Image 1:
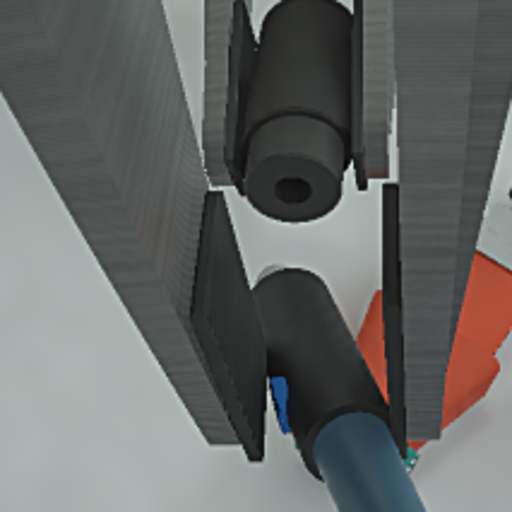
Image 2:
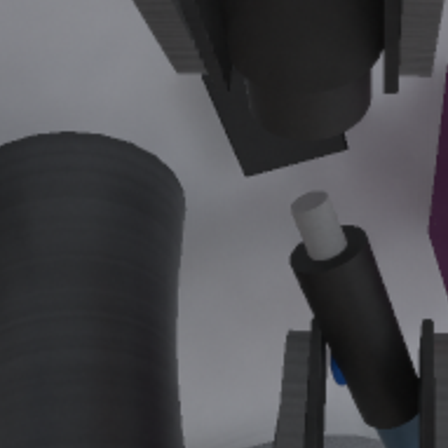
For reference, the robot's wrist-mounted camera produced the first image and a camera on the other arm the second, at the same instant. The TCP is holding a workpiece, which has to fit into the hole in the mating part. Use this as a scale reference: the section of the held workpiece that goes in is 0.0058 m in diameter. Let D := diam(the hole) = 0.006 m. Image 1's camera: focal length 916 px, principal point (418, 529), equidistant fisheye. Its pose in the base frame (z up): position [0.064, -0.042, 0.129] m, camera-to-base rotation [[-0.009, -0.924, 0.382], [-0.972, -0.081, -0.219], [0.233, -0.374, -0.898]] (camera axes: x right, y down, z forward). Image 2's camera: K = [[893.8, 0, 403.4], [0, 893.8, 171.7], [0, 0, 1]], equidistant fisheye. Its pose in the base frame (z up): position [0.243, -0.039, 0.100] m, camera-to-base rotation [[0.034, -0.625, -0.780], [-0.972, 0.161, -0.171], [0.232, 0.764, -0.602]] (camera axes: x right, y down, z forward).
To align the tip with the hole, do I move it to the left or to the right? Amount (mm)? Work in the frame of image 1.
1 mm right
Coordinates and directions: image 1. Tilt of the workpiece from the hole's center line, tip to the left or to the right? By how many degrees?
14 degrees left
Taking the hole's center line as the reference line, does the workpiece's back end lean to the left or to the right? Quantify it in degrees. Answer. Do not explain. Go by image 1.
14 degrees right
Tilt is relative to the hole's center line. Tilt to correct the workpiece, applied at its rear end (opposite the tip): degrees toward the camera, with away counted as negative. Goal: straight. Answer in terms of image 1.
-25°
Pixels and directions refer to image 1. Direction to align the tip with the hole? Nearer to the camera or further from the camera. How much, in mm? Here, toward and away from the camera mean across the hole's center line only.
1 mm further
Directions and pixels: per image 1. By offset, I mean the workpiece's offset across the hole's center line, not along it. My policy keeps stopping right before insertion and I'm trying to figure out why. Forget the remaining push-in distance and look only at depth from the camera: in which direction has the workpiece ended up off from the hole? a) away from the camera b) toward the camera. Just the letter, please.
b
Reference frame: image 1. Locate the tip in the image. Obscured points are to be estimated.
(275, 281)
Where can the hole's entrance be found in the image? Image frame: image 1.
(292, 190)
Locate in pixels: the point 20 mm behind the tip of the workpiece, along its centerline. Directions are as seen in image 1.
(308, 352)
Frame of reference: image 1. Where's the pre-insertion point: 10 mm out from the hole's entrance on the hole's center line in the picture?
(288, 237)
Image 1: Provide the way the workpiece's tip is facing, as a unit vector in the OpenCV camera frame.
[-0.33, -0.65, 0.69]
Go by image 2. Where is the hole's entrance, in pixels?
(309, 98)
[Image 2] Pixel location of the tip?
(308, 201)
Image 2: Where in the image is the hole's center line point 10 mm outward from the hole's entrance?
(313, 152)
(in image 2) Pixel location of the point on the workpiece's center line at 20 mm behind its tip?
(354, 312)
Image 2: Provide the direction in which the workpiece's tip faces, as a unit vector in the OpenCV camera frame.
[-0.29, -0.85, -0.44]
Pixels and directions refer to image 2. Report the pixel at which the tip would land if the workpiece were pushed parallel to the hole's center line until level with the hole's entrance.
(300, 103)
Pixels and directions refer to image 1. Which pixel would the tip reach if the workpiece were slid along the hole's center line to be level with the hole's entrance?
(285, 187)
